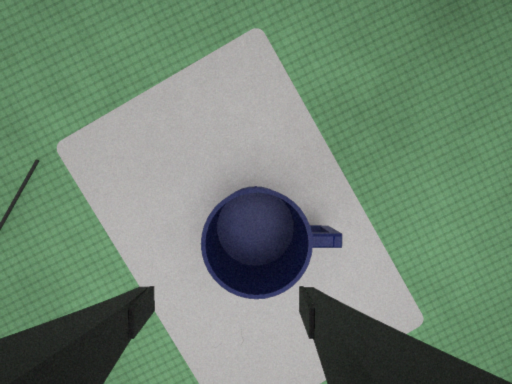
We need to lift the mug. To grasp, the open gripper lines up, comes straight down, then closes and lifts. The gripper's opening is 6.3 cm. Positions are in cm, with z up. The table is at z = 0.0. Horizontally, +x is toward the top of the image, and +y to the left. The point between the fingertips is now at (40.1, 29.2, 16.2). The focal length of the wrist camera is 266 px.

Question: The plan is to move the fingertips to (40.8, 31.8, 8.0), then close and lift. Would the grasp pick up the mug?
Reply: No
